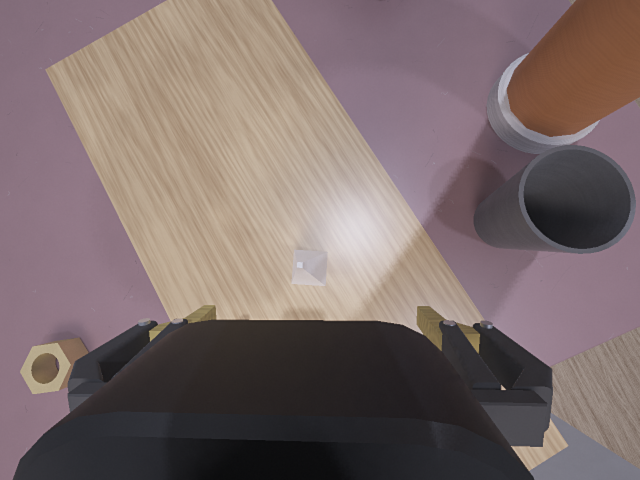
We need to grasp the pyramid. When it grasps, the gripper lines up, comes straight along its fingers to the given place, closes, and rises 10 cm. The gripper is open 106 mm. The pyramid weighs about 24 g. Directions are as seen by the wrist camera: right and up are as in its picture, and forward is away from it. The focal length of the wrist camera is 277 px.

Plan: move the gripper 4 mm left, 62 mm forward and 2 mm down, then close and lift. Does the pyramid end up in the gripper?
No.

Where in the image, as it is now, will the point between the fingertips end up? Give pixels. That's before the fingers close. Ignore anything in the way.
[310, 295]

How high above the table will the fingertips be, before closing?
41 mm

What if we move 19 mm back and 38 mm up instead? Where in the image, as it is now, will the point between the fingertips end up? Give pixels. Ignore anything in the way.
[313, 244]

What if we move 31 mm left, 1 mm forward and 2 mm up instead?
[255, 310]
